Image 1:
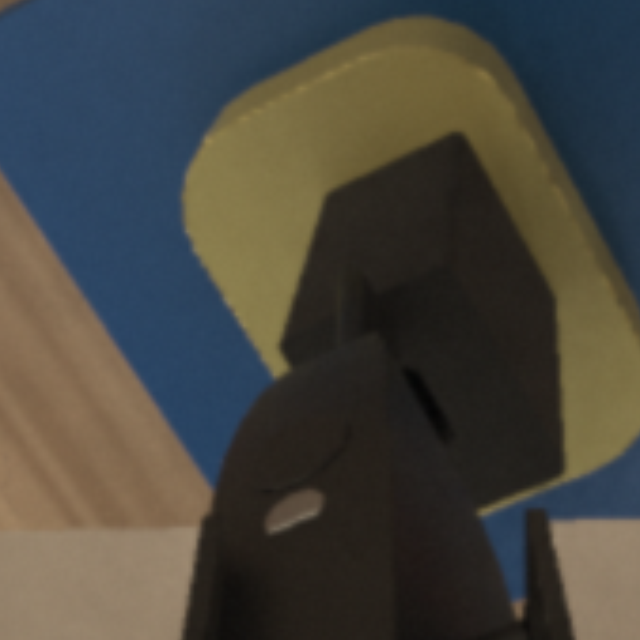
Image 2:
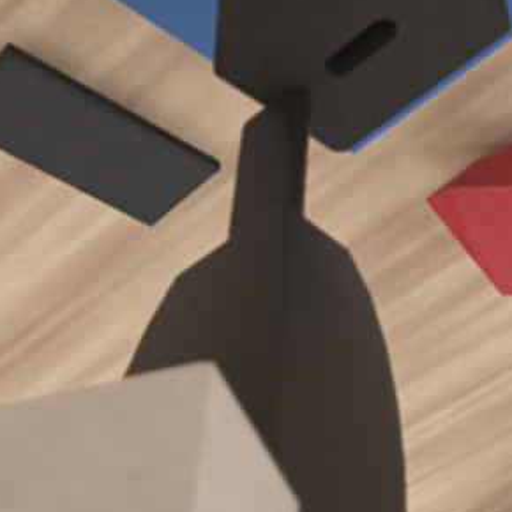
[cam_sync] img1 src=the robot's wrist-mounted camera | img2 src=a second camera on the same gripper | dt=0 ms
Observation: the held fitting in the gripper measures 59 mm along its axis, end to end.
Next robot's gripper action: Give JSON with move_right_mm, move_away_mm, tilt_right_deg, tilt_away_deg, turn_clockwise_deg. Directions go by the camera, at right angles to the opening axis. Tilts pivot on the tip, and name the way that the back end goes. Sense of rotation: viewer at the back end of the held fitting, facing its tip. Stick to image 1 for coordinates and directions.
{"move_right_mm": 5.5, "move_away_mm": 8.3, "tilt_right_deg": -5, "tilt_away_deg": 2, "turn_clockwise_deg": -2}
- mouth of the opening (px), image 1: (423, 408)
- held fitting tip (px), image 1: (367, 307)
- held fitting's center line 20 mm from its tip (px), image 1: (370, 438)
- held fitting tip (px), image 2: (276, 111)
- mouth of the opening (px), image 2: (361, 48)
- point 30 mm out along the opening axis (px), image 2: (383, 361)
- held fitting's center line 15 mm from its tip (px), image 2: (264, 238)
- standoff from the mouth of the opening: 0 mm
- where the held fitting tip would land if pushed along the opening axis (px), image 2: (276, 109)
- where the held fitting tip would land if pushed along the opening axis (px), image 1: (367, 305)
